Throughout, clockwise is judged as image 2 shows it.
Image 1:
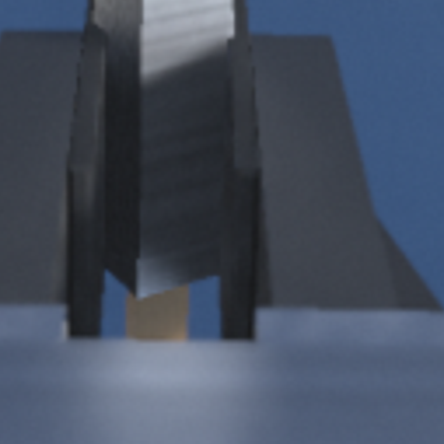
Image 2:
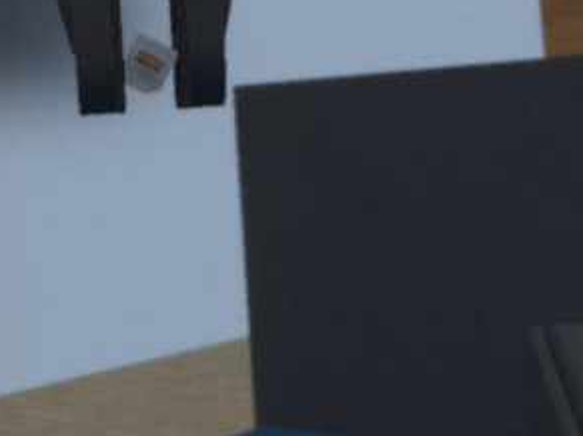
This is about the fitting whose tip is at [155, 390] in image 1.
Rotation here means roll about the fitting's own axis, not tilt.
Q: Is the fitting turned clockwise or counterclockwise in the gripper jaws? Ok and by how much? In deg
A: Clockwise, 31°
